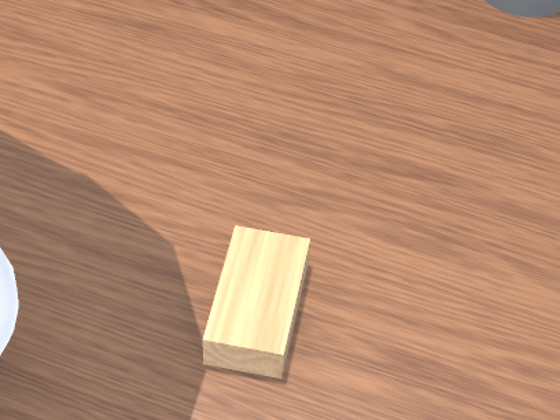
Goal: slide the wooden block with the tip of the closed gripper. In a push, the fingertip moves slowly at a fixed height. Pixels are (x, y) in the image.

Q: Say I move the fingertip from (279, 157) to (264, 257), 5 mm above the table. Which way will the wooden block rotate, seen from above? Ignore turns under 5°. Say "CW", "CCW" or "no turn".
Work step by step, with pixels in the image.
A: In the image, it goes mostly down.
The center of mass is at (257, 300).
The push's line passes through the center of mass.
Pushing down, through the center of mass, slides it with almost no turn.
Answer: no turn
